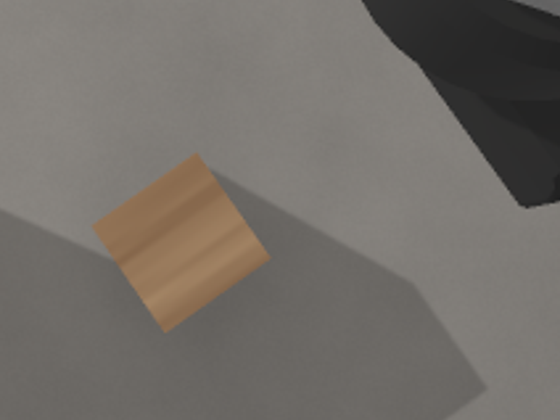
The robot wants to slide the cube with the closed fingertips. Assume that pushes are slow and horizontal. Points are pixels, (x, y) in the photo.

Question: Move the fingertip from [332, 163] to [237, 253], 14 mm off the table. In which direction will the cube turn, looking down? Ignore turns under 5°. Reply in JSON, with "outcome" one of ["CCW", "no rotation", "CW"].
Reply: {"outcome": "CW"}
